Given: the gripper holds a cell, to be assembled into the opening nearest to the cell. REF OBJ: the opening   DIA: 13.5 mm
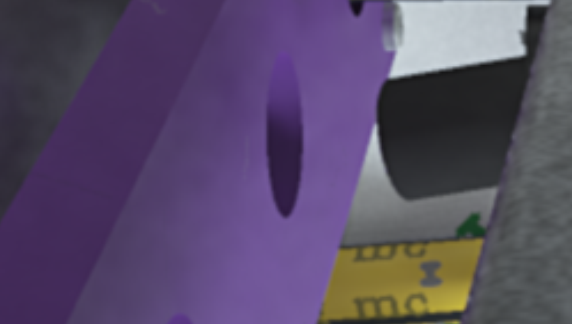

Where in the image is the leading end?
(395, 140)

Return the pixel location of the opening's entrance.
(285, 134)

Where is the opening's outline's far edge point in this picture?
(302, 134)

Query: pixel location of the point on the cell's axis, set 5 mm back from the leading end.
(452, 130)

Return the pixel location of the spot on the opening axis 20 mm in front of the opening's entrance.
(532, 131)

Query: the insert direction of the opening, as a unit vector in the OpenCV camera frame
[-1.00, 0.01, 0.00]

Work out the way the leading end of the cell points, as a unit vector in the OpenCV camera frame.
[-0.98, 0.16, 0.13]

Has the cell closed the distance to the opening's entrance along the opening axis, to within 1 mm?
No

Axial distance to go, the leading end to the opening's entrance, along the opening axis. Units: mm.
7.9 mm

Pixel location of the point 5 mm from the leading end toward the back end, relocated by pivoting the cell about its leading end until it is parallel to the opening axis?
(454, 139)

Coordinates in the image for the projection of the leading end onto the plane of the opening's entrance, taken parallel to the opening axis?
(301, 141)

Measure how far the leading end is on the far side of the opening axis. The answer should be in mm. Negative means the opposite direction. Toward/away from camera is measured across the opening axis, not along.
6.0

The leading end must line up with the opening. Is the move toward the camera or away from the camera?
Toward

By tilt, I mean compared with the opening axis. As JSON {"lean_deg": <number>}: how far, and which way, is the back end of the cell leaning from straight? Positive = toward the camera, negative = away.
{"lean_deg": 8}

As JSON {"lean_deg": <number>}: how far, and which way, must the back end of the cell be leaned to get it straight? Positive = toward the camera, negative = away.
{"lean_deg": -8}

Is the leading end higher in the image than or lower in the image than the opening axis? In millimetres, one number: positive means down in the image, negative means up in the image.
0.6

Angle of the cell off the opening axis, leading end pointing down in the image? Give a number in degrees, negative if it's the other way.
8

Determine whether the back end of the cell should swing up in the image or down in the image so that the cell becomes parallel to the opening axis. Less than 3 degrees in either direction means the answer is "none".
Down
